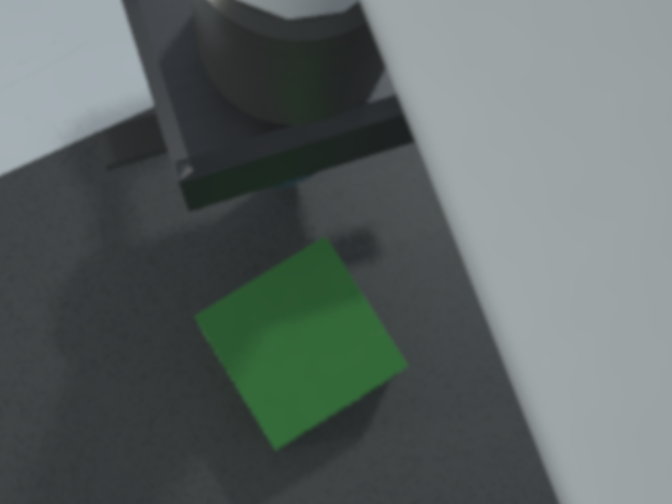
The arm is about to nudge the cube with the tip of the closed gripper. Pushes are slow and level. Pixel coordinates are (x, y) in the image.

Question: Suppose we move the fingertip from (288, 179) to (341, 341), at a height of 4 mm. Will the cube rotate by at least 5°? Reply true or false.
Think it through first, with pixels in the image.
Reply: In the image, it goes mostly down.
The center of mass is at (299, 349). Projected to the push's height, it's at (298, 355).
The push's line passes right of the center of mass.
Pushing down, right of the center of mass, turns it clockwise.
Answer: true
